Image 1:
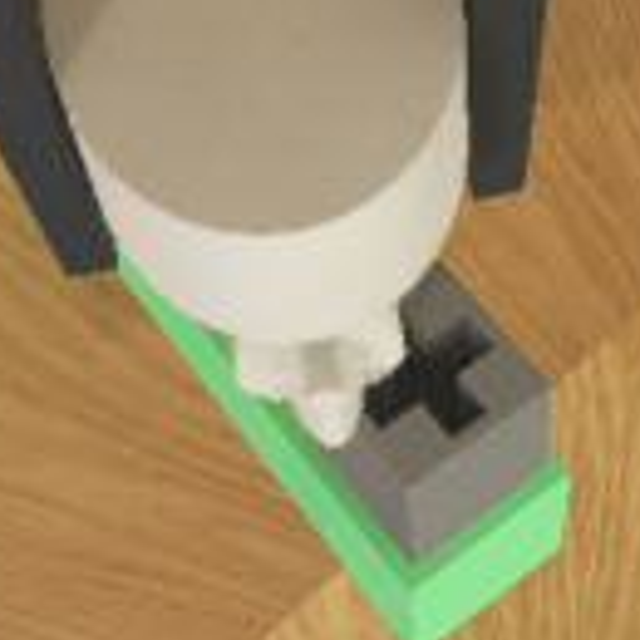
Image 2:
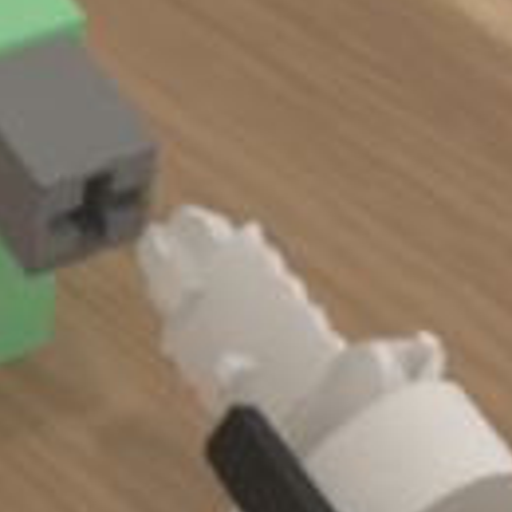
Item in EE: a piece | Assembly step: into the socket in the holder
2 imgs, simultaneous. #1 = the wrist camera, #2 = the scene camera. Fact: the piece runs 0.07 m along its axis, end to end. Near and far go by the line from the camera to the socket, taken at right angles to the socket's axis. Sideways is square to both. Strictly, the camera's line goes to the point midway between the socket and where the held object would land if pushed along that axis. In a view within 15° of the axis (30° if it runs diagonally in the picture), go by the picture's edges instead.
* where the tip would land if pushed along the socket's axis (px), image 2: [151, 211]
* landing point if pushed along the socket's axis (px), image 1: [326, 395]
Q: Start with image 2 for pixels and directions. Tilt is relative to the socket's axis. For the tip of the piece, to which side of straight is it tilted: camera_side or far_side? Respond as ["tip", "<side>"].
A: ["tip", "camera_side"]
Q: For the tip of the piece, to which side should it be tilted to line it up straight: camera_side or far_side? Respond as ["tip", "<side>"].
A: ["tip", "far_side"]
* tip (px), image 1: [323, 377]
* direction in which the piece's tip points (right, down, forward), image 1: [0.08, 0.51, 0.86]
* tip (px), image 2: [169, 234]
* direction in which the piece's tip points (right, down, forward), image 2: [-0.47, -0.66, 0.58]
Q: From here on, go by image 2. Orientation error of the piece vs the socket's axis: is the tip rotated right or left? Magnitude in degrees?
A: right, 1°
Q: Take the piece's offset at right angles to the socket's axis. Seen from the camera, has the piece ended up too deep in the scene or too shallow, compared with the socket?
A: Too deep
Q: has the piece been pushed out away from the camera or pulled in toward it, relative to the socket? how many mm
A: pushed out away from the camera, 9 mm
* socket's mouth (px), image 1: [424, 371]
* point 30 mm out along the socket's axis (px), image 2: [199, 348]
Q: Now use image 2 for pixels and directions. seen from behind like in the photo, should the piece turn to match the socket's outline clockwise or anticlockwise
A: anticlockwise
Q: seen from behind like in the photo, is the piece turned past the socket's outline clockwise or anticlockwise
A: clockwise
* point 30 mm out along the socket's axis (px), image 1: [418, 250]
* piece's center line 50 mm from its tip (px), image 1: [276, 132]
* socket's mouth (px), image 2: [95, 212]
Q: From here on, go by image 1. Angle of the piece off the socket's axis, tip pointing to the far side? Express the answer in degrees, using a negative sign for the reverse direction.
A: -2
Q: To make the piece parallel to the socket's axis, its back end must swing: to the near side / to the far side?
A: near side
